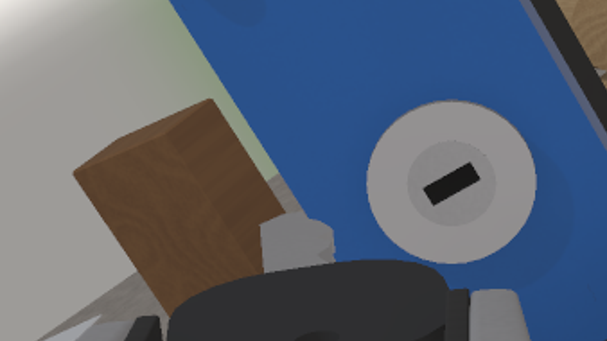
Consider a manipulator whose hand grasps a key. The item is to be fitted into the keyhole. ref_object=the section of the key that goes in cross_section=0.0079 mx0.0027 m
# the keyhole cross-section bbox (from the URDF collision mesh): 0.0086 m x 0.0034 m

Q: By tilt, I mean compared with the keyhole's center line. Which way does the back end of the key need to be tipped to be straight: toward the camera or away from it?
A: The back end needs to be tipped away from the camera.
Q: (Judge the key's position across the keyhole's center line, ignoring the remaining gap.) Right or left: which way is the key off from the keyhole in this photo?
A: It's off to the left.
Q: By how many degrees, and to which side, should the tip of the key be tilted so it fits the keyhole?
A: 9° to the right
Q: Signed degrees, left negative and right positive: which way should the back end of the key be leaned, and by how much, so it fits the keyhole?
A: -9°
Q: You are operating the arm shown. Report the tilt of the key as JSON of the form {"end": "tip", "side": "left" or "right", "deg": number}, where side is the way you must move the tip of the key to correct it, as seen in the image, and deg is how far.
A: {"end": "tip", "side": "right", "deg": 9}
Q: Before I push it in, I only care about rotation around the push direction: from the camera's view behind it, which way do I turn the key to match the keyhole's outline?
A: Counterclockwise
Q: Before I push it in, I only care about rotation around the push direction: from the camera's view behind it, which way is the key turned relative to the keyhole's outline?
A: Clockwise
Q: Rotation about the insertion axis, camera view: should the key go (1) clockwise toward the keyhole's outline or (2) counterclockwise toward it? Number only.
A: 2
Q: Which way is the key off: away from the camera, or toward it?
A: toward
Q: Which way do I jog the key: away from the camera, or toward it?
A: away
